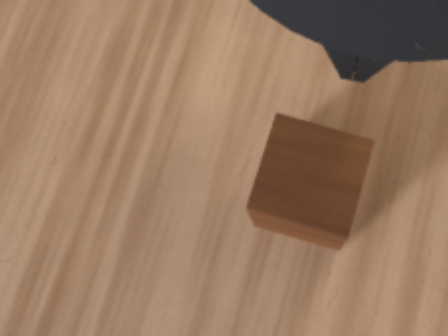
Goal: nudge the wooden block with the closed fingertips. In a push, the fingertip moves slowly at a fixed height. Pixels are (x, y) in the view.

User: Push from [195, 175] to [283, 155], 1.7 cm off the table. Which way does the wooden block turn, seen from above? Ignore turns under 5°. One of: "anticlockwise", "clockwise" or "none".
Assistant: clockwise
